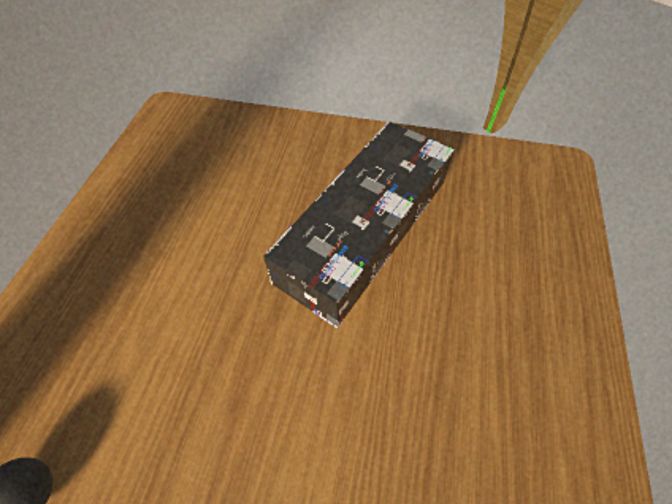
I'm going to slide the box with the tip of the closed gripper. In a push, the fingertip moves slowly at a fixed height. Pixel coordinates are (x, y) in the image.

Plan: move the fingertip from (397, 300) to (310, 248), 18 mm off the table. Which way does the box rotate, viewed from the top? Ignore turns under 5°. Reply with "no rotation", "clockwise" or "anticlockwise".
clockwise
